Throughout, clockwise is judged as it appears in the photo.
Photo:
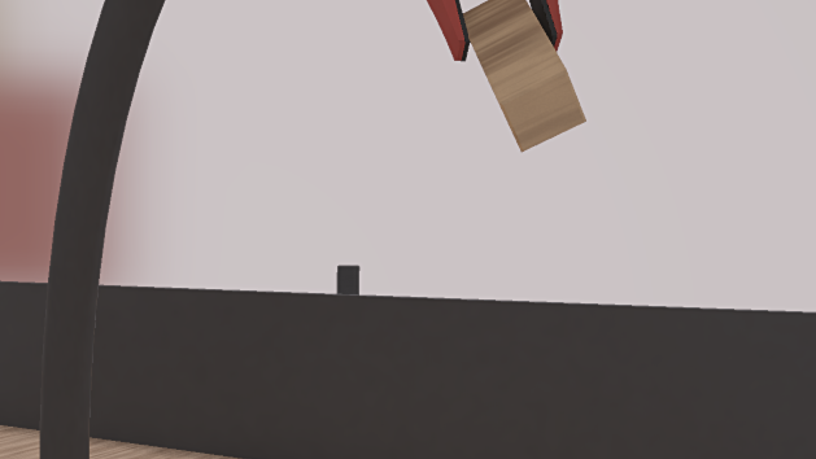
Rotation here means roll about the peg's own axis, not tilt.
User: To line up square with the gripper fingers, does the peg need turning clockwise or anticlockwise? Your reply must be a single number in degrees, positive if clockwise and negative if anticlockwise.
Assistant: 28

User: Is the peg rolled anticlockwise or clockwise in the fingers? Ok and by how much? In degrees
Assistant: 28° anticlockwise
